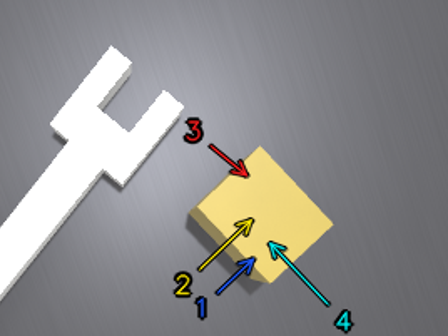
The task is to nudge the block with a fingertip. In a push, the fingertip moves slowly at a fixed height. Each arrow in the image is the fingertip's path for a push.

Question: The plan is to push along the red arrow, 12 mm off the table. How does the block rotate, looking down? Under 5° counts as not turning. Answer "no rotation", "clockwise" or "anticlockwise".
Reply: clockwise
